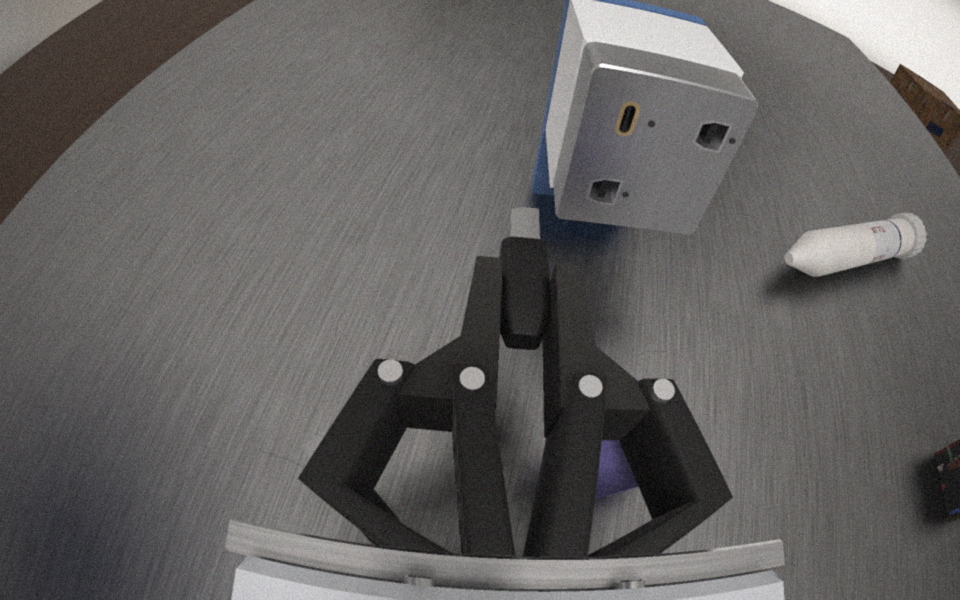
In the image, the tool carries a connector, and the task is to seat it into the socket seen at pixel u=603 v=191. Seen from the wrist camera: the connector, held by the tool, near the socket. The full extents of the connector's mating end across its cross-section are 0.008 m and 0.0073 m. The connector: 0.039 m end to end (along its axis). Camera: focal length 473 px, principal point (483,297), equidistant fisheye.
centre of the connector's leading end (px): (523,217)
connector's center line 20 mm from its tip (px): (523,274)
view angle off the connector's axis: 44.6°
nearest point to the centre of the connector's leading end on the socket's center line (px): (609,220)
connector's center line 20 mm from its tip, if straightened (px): (523,274)
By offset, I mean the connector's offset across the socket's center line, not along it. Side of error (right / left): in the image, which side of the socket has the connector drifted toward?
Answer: Left
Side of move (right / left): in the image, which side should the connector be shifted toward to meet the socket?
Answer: Right
